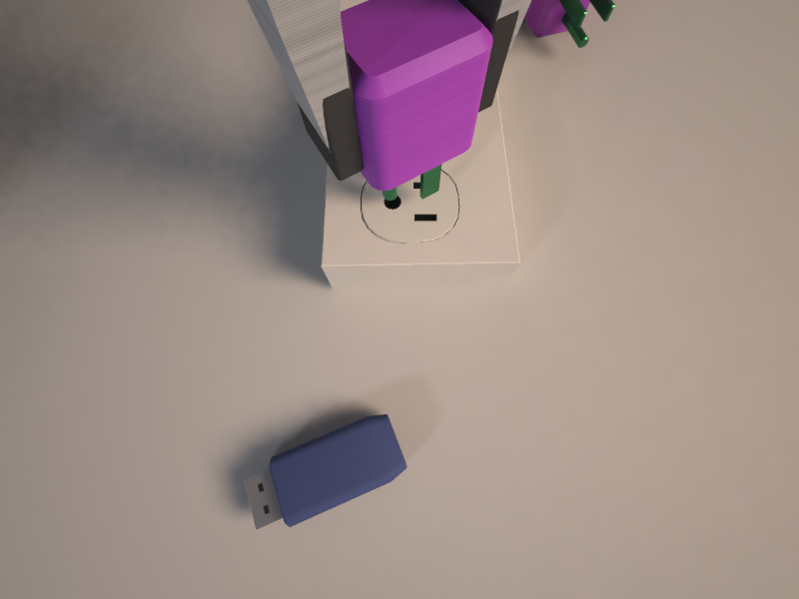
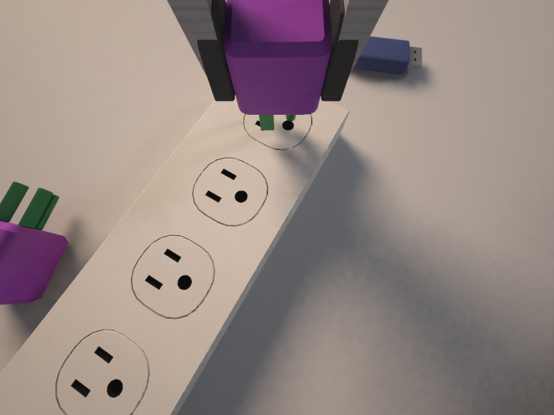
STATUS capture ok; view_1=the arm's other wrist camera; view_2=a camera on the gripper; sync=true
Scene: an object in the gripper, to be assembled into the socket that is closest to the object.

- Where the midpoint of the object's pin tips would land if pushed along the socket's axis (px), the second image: (278, 124)

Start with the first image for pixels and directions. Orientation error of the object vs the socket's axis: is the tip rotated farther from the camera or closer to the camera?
Closer

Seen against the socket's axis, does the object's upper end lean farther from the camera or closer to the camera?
Farther

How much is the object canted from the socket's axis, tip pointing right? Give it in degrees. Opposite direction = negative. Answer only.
1
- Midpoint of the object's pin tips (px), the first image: (405, 187)
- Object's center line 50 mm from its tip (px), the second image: (277, 15)
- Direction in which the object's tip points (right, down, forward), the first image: [0.02, 0.36, 0.93]
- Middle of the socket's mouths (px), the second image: (277, 120)
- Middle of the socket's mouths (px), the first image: (409, 201)
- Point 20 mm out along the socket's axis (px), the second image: (277, 91)

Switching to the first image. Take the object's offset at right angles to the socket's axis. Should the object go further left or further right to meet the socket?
right

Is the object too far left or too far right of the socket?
left

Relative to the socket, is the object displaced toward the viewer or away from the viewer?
Away from the viewer

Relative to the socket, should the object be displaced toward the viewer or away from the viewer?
Toward the viewer

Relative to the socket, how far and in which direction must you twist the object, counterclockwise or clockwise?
Twist it 30° clockwise.

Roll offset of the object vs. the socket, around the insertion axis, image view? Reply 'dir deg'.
ccw 30
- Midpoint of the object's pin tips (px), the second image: (278, 117)
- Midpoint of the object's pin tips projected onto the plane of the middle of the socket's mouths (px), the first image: (405, 196)
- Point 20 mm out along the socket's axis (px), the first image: (411, 161)

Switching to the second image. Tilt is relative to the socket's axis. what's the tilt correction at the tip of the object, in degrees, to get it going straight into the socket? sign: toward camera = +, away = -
+3°

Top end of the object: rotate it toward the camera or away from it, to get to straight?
Away
